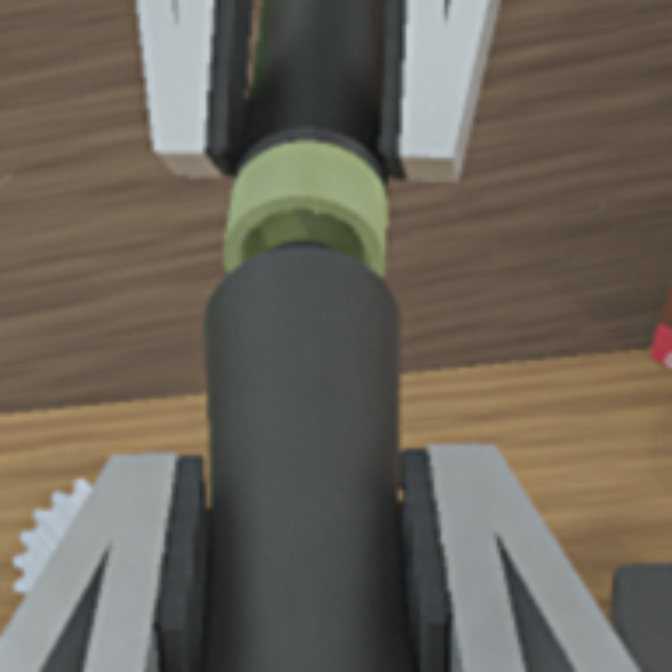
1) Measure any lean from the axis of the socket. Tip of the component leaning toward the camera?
No

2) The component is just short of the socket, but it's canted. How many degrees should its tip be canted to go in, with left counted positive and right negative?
-3.6°

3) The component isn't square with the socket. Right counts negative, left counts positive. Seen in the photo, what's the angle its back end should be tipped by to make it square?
3.6°
